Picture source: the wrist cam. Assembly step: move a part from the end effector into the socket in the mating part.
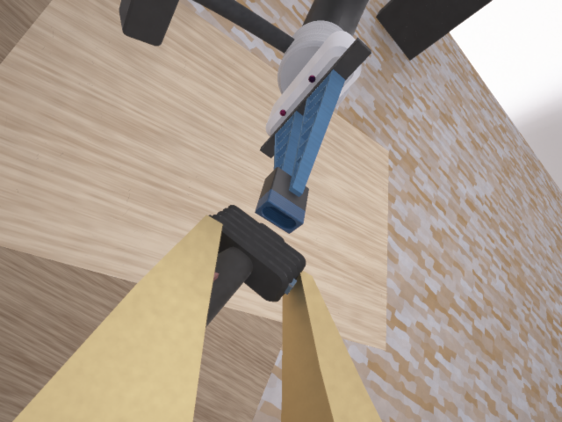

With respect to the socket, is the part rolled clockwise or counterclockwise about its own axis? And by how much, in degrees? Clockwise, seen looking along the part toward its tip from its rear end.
counterclockwise, 19.8°
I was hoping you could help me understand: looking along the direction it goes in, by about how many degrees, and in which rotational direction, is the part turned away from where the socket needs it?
19.8° counterclockwise
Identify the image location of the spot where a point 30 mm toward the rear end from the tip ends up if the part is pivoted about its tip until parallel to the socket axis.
(255, 293)
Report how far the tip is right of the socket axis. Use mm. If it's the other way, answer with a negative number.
-2.1
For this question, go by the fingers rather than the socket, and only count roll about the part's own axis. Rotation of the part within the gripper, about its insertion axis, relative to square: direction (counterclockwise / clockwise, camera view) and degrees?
counterclockwise, 19.3°
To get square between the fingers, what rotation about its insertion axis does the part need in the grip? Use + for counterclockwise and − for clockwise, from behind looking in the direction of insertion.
-19.3°
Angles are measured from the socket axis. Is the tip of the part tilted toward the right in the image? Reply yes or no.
yes
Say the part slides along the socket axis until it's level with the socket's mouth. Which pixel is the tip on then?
(274, 219)
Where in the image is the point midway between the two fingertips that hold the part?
(254, 254)
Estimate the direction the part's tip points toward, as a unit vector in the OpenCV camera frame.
[0.51, -0.38, 0.77]
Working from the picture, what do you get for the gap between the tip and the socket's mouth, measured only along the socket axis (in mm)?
10.6 mm
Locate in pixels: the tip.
(270, 235)
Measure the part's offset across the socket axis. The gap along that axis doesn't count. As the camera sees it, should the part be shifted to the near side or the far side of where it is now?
the near side
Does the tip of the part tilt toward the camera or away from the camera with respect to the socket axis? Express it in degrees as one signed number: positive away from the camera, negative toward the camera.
14.9
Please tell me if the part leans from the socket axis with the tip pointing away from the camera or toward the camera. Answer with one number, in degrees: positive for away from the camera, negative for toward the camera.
14.9
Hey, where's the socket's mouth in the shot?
(279, 218)
